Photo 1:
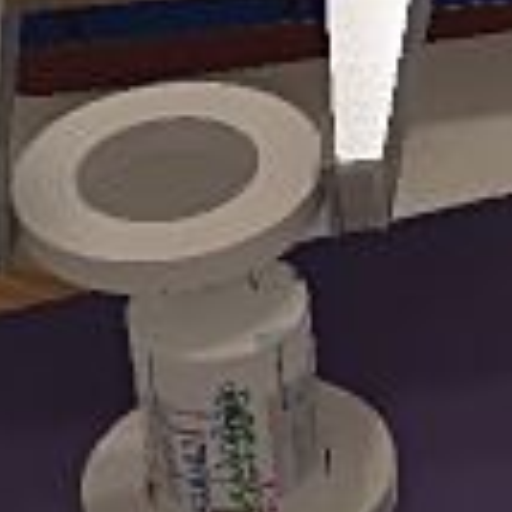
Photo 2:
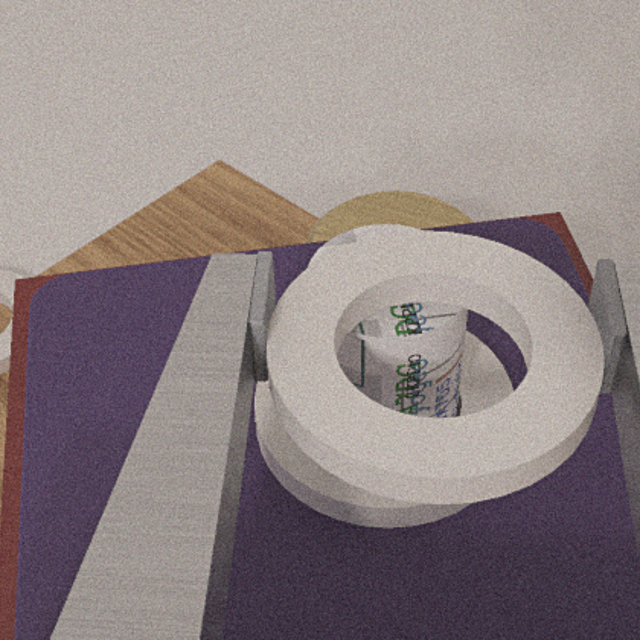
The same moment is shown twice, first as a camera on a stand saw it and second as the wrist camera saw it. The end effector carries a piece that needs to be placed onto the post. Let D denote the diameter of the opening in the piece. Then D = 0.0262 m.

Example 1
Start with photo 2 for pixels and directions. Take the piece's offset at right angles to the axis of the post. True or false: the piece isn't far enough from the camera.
True

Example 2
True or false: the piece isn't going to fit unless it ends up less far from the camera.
False
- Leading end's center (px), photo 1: (171, 202)
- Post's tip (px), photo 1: (217, 304)
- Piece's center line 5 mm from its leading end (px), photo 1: (167, 172)
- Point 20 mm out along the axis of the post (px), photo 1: (201, 183)
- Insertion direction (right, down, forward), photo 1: [0.05, 0.89, 0.46]
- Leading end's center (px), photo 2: (430, 369)
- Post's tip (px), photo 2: (387, 278)
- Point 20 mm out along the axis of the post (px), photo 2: (390, 175)
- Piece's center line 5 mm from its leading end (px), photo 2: (432, 344)
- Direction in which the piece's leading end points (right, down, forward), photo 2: [0.05, 0.72, 0.69]
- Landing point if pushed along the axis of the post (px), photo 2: (429, 384)
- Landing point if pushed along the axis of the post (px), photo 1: (174, 220)
